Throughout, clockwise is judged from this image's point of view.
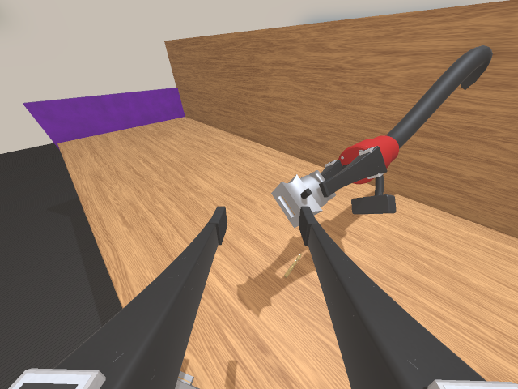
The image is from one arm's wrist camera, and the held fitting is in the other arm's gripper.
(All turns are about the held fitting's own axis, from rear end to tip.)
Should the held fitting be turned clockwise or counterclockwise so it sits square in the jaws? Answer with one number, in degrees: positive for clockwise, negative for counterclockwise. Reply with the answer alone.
19
